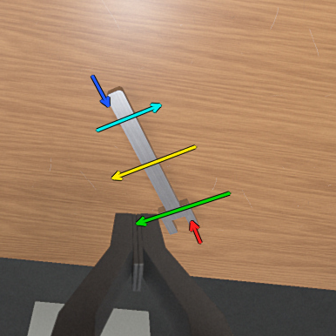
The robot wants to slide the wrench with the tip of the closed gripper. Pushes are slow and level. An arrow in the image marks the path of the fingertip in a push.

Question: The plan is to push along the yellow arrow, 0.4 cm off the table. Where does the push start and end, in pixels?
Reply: From (194, 146) to (113, 178)

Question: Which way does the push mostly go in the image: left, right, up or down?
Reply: left

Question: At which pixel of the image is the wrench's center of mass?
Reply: (156, 173)

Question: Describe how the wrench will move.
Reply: It slides, and turns counterclockwise by about 40° (seen from above).
